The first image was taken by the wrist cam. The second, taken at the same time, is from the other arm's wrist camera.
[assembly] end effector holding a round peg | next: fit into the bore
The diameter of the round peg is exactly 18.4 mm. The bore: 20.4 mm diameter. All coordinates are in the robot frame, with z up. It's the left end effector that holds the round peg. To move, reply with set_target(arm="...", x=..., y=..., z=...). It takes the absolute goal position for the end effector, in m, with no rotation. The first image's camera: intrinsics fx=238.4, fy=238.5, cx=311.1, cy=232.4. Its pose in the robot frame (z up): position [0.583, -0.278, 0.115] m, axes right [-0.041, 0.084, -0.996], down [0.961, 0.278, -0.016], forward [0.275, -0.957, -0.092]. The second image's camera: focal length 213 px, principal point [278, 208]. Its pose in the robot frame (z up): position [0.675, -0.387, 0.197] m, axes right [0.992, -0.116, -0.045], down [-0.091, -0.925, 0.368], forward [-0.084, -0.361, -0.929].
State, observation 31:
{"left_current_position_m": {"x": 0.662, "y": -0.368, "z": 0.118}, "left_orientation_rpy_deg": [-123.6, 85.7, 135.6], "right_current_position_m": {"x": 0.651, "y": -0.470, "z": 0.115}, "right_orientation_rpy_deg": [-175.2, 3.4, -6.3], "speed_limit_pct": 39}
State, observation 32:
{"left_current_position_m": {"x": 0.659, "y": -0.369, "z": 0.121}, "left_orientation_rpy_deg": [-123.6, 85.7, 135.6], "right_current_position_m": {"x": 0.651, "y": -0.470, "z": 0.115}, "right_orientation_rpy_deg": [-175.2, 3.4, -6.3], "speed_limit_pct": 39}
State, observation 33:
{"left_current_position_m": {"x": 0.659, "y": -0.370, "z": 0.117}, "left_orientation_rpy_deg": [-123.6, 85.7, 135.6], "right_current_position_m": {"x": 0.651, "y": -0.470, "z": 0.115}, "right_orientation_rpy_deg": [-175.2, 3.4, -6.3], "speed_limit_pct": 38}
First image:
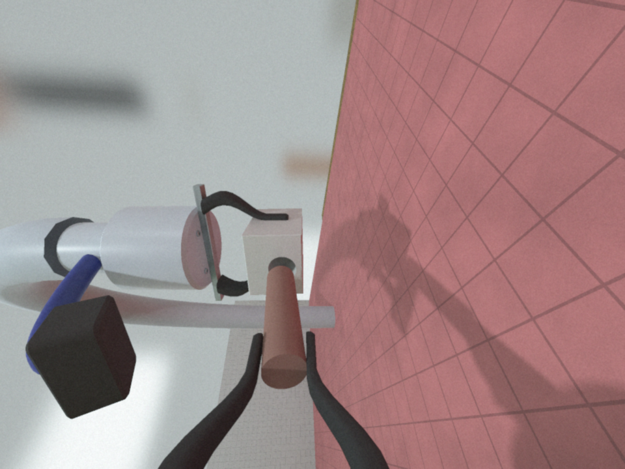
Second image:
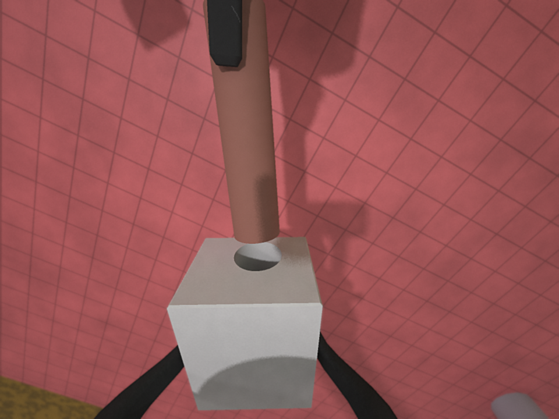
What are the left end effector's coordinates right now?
{"x": 0.659, "y": -0.370, "z": 0.117}

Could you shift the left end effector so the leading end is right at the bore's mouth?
set_target(arm="left", x=0.658, y=-0.381, z=0.116)

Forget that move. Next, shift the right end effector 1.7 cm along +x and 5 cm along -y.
set_target(arm="right", x=0.668, y=-0.520, z=0.115)
